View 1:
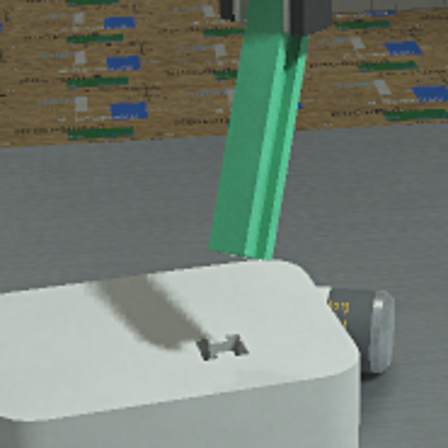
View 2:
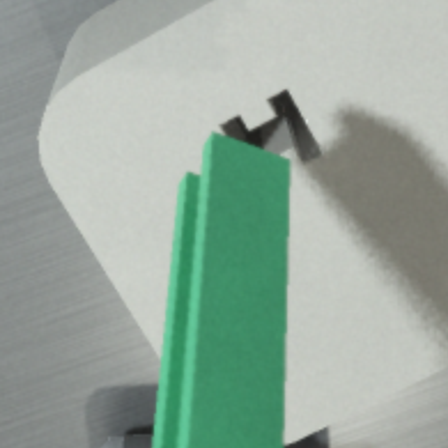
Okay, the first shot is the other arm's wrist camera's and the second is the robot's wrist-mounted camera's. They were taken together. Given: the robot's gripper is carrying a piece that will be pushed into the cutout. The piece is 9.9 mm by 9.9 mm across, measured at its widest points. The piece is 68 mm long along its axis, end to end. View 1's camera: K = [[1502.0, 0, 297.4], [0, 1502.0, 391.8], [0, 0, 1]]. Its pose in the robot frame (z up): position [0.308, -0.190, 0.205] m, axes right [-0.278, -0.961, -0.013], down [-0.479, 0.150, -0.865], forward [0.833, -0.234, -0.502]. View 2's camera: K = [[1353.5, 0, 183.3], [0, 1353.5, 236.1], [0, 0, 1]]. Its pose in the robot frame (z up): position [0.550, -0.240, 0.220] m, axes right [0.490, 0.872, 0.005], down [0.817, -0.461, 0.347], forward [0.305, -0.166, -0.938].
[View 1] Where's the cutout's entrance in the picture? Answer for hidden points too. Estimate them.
(221, 346)

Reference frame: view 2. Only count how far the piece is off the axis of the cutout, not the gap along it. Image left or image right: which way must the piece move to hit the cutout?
Image right

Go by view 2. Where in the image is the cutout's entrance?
(271, 139)

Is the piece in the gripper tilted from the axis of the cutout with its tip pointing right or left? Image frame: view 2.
right

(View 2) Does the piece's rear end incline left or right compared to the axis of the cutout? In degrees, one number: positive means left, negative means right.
9.4

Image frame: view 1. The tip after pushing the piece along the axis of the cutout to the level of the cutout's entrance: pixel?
(243, 356)

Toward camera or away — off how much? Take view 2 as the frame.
5 mm toward the camera.

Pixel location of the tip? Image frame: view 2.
(233, 169)

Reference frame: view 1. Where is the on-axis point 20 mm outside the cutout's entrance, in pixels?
(217, 266)

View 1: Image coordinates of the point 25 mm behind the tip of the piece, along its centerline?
(259, 140)

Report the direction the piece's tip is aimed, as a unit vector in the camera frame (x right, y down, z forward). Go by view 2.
[0.07, -0.75, 0.66]

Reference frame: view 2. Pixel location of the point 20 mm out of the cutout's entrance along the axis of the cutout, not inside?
(282, 185)

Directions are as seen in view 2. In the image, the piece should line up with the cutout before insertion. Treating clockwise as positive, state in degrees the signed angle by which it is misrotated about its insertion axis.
-36.4°

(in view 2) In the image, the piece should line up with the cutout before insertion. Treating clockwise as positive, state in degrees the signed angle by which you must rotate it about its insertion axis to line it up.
+36.4°

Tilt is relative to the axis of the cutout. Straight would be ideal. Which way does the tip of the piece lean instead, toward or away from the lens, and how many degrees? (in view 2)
Toward the lens, 27.0°

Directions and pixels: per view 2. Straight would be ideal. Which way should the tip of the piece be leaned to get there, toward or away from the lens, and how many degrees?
Away from the lens, 27.0°

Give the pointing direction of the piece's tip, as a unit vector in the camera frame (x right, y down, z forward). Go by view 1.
[-0.17, 0.98, 0.06]

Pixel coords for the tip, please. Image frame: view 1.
(239, 256)

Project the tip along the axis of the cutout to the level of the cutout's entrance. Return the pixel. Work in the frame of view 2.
(226, 114)

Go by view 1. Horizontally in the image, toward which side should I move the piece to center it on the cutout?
The left.

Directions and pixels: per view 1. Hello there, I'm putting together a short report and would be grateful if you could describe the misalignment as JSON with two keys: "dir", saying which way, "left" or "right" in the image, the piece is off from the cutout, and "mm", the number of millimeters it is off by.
{"dir": "right", "mm": 5}
